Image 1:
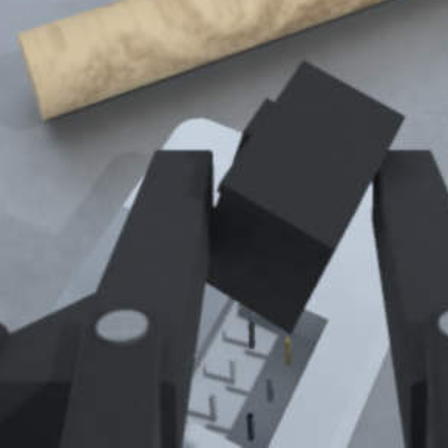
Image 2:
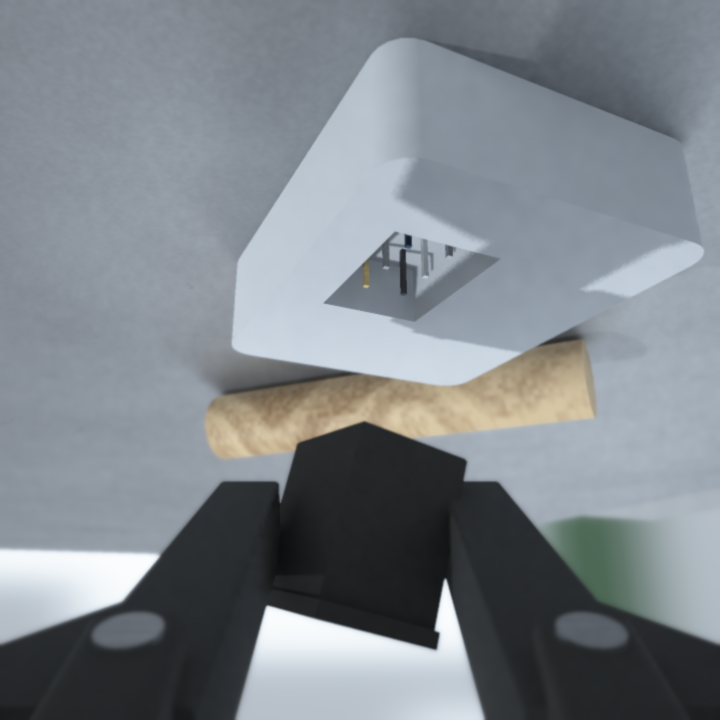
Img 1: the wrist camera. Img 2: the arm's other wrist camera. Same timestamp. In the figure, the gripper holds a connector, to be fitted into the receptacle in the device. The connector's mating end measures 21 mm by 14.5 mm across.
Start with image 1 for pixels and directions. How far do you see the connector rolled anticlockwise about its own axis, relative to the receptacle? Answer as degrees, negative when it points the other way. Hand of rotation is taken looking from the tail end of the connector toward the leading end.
-1

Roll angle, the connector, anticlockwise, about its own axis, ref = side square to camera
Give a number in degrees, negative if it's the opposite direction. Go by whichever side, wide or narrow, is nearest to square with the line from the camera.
-6

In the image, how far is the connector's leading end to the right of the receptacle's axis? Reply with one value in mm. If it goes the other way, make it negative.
4.3

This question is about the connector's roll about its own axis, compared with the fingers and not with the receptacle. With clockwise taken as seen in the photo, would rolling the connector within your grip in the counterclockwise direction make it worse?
No

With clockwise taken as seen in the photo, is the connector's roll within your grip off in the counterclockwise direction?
No

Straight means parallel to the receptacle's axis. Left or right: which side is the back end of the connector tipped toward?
Right

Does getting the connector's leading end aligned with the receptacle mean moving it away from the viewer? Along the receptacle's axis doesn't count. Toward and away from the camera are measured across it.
no

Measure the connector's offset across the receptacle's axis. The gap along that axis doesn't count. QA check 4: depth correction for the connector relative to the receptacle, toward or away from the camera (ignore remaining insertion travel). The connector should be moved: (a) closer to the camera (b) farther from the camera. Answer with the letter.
a

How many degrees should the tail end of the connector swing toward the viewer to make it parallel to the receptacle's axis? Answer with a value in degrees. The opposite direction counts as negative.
-1

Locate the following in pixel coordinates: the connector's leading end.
[277, 243]

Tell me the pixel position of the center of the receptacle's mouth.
[250, 362]

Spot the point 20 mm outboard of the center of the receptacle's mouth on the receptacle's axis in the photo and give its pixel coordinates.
[246, 289]

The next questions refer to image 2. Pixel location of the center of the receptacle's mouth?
[406, 282]

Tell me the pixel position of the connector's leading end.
[376, 449]

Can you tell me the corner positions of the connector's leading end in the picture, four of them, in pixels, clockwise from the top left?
[297, 441], [363, 419], [468, 458], [386, 472]

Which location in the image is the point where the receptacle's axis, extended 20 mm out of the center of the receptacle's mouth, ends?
[410, 428]

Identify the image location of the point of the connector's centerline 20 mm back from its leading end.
[338, 608]

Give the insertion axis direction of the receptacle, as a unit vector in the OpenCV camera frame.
[0.00, -0.94, 0.35]

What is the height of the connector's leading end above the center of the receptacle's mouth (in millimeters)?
21.1 mm

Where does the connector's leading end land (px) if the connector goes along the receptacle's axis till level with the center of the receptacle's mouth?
[375, 302]

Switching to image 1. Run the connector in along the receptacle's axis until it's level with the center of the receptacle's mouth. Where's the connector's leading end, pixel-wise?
[278, 322]

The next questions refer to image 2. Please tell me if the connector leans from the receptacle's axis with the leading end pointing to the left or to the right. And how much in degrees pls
right, 14 degrees
